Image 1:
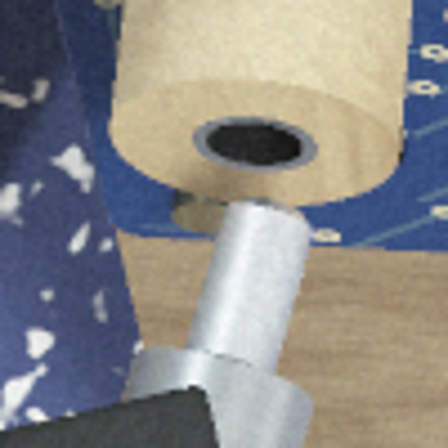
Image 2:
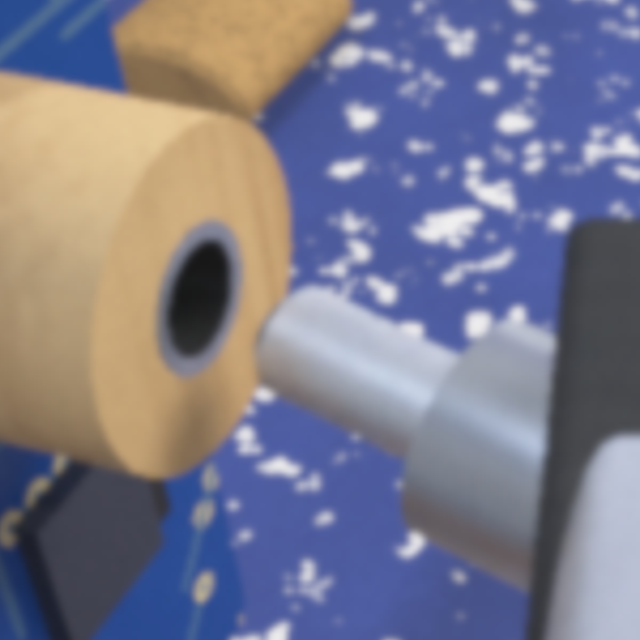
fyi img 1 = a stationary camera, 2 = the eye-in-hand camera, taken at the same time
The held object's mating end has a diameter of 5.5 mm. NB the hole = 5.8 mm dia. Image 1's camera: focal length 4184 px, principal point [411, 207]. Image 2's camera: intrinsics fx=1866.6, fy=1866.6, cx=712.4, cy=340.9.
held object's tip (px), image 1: [272, 208]
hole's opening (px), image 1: [254, 143]
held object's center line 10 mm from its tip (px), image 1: [228, 365]
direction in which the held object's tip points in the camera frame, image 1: [0.25, -0.92, 0.29]
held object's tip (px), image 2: [279, 332]
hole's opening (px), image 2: [200, 298]
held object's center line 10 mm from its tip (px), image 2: [452, 418]
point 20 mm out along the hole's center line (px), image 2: [597, 386]
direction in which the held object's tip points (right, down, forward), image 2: [-0.87, -0.40, 0.29]
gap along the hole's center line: 3.2 mm
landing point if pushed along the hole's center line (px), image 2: [220, 319]
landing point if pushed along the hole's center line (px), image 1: [277, 160]
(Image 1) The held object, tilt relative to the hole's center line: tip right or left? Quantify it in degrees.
right, 10°
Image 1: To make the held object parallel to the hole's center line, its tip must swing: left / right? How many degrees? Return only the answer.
left, 10°
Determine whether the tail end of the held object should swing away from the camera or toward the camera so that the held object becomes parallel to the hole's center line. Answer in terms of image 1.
toward
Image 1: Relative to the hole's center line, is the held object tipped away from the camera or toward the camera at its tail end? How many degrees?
away, 8°
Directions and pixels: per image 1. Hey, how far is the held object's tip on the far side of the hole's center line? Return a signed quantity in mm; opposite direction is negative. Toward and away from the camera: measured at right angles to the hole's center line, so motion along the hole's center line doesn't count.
2.1
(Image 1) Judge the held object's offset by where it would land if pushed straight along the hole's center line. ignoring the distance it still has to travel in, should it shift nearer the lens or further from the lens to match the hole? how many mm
nearer the lens, 2.1 mm
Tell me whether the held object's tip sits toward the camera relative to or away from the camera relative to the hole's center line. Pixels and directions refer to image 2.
away
